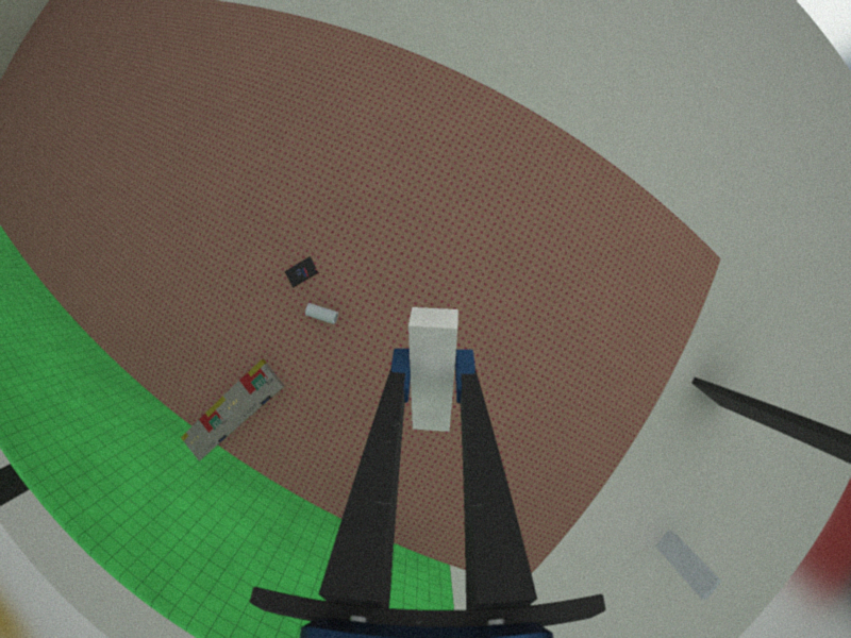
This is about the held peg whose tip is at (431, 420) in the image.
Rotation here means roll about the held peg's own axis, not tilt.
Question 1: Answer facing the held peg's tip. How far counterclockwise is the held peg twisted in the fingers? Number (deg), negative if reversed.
4
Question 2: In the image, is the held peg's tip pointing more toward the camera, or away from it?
away
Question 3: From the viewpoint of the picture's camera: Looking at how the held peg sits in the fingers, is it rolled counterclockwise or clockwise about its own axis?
clockwise
